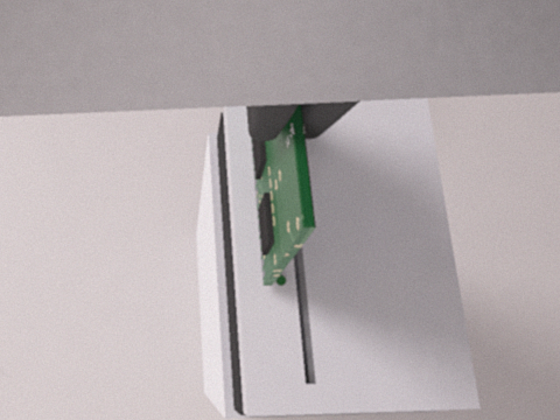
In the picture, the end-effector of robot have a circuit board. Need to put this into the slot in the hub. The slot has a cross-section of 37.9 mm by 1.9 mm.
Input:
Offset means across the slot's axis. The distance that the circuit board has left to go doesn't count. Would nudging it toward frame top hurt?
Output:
Yes
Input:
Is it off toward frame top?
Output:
Yes
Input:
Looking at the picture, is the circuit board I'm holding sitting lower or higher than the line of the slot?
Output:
higher
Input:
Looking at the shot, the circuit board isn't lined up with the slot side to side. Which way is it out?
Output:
Left
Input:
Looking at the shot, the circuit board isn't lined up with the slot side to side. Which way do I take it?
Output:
Right
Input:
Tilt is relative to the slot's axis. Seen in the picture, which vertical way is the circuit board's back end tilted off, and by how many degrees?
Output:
Up, 2°
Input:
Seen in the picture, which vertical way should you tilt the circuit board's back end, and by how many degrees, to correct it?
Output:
Down, 2°
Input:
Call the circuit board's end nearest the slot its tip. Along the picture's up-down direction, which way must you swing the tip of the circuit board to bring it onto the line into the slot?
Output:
Upward
